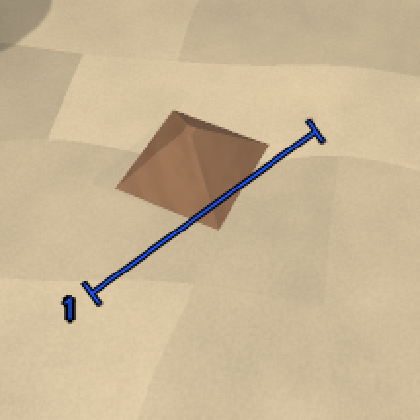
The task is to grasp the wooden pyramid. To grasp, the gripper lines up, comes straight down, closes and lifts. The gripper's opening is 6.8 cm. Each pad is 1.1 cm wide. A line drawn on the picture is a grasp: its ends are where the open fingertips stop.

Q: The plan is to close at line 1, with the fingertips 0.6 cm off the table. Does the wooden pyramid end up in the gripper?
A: No
